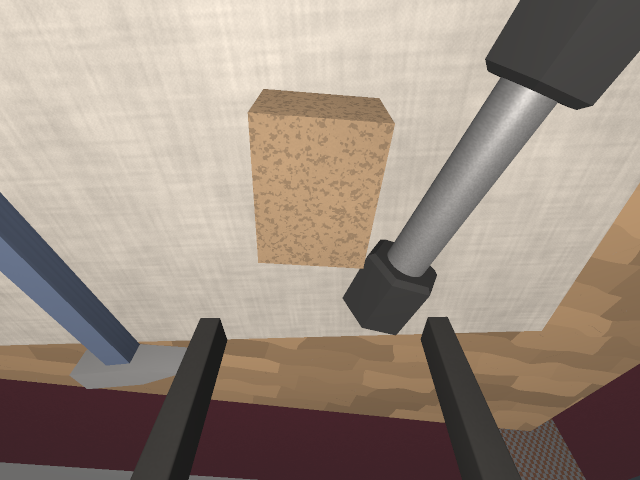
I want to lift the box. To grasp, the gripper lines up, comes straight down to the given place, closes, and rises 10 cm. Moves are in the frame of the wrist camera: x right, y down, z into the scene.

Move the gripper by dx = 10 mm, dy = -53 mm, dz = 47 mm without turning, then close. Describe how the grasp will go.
A finger hits the box on the way in.

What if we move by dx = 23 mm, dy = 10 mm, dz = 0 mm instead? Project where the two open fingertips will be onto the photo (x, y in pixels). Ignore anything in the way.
(288, 356) and (488, 356)

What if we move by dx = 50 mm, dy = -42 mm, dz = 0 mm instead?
(363, 214) and (563, 212)
